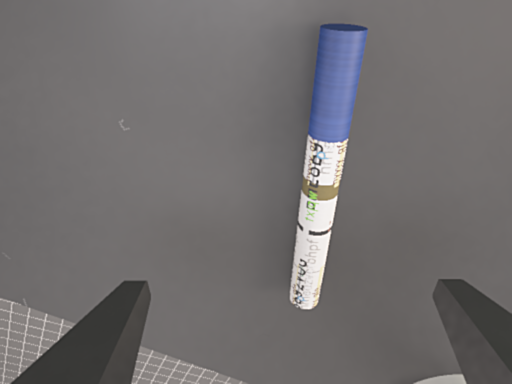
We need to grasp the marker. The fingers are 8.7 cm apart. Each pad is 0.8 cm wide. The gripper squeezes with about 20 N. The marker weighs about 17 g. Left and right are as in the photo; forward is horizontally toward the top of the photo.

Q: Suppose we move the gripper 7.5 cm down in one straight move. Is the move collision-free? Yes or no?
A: No

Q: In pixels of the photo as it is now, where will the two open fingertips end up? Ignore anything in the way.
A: (188, 166) and (369, 164)

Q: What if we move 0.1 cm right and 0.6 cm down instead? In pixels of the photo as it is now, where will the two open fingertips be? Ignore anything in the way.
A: (155, 274) and (429, 272)

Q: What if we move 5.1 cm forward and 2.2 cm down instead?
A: (138, 101) and (454, 99)
